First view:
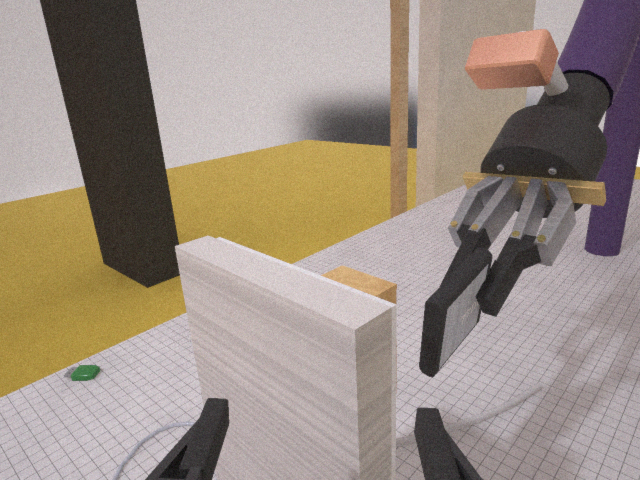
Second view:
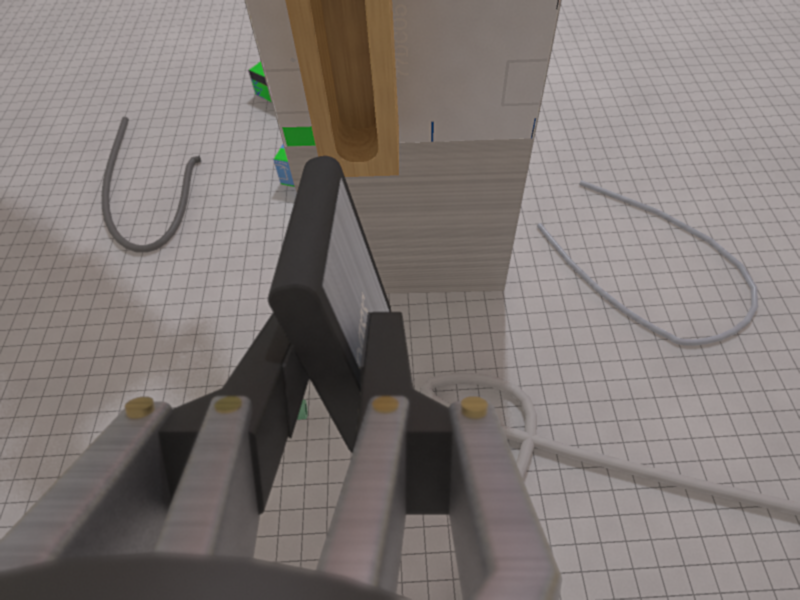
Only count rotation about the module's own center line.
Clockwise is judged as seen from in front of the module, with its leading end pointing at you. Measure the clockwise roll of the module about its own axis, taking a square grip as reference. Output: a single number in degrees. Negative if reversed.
14

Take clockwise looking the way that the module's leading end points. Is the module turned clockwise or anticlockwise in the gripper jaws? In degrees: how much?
anticlockwise, 14°
